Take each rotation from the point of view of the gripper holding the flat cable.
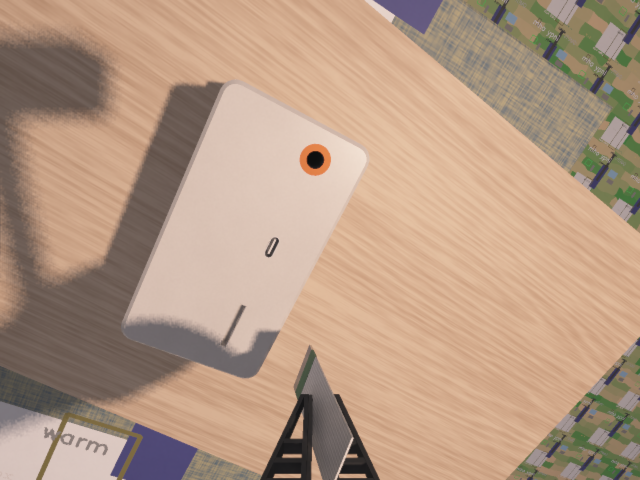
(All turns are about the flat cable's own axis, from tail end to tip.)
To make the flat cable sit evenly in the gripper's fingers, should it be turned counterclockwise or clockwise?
Counterclockwise
